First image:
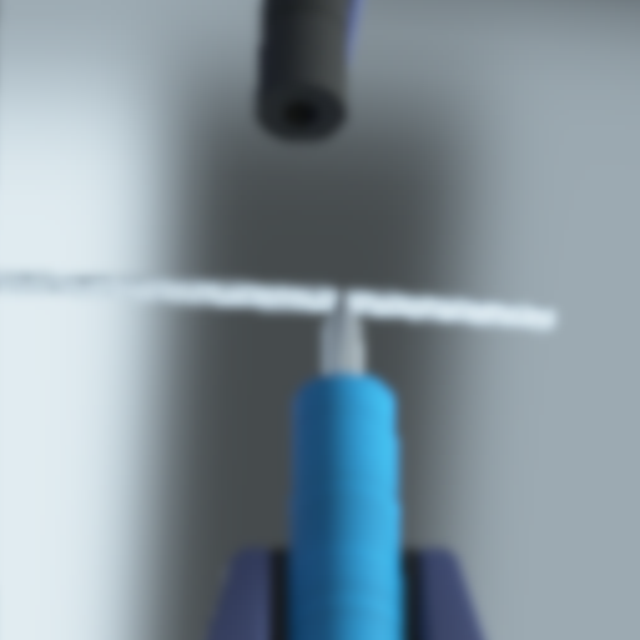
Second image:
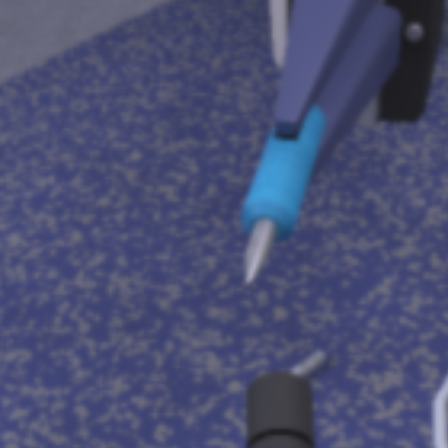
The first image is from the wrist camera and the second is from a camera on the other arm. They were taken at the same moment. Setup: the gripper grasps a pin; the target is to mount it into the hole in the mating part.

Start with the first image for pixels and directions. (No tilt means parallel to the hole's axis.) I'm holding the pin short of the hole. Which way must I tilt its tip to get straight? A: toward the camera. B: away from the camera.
A
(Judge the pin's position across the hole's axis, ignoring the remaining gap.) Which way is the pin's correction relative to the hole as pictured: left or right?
Left
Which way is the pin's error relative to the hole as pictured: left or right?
Right
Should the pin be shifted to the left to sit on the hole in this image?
Yes
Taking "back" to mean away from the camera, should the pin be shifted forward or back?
forward
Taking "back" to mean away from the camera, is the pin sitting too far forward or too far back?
too far back
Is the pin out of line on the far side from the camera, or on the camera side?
On the far side from the camera, 5.2 mm.
